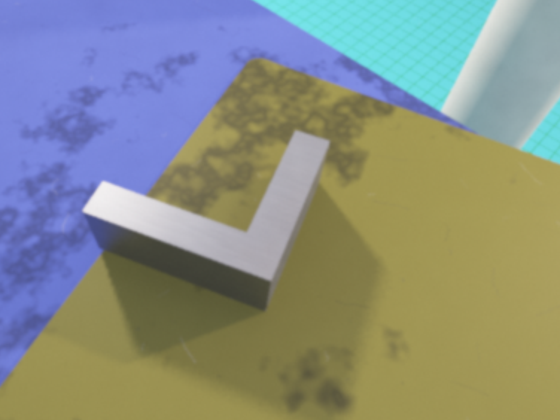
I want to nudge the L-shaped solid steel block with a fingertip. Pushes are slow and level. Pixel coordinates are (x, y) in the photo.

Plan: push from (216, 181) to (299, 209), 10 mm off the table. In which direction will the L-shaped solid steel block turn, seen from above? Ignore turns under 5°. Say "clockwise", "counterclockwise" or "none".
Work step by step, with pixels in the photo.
In the photo, it goes mostly right.
The center of mass is at (229, 228). Projected to the push's height, it's at (229, 235).
The push's line passes above the center of mass.
Pushing right, above the center of mass, turns it clockwise.
Answer: clockwise
